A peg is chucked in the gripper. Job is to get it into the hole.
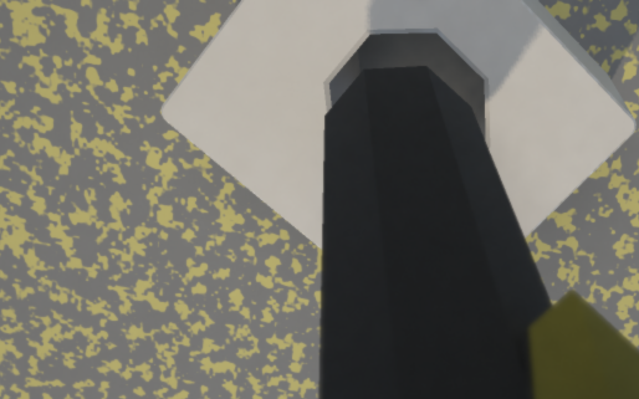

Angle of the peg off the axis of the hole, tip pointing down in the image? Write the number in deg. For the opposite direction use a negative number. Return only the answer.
-6
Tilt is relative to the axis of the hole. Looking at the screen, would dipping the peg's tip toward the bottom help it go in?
Yes
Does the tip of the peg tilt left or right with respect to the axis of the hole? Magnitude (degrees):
left, 9 degrees
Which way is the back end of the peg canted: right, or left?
It's canted right.
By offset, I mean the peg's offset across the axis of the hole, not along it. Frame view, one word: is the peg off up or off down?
down
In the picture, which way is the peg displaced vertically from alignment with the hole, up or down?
Down
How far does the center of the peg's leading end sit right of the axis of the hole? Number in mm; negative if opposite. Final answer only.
-0.3
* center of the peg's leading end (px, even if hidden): (400, 138)
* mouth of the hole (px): (408, 115)
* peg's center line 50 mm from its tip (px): (421, 251)
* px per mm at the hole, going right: 4.6
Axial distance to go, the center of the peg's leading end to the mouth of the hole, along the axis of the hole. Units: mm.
Hard to tell when looking along the axis: about 1 to 21 mm. A look from the side would help.
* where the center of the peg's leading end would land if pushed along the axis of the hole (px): (407, 120)
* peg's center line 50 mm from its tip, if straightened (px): (369, 222)
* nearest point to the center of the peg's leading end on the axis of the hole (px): (401, 133)
